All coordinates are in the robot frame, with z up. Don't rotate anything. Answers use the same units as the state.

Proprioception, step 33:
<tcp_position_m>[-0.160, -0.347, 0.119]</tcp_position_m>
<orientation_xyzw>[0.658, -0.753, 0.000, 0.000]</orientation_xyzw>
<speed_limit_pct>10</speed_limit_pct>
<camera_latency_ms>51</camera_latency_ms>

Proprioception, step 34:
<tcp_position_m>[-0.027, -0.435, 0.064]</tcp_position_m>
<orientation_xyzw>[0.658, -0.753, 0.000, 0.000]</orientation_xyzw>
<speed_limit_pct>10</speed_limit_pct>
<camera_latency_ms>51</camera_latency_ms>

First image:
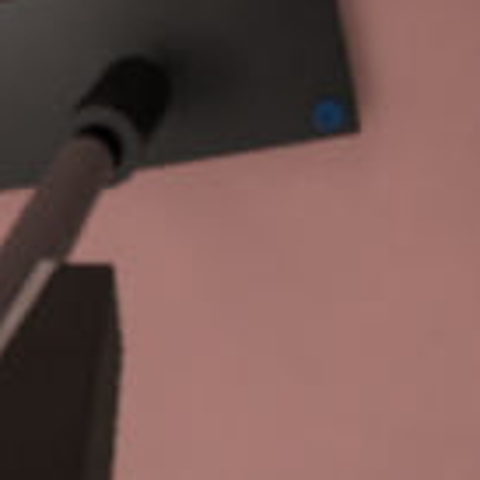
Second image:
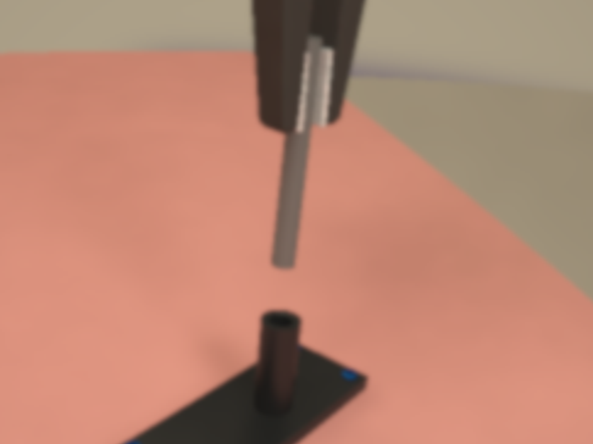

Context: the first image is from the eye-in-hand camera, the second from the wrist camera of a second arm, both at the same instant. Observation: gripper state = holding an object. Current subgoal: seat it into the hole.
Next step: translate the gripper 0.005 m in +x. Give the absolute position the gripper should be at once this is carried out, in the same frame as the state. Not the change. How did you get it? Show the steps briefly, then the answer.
Now at [-0.027, -0.435, 0.064]
Move by [0.005, 0.000, 0.000]
x: -0.027 + 0.005 = -0.022
y: -0.435 + 0.000 = -0.435
z: 0.064 + 0.000 = 0.064
Answer: [-0.022, -0.435, 0.064]
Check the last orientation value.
[0.658, -0.753, 0.000, 0.000]
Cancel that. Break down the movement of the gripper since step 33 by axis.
[0.133, -0.088, -0.055]
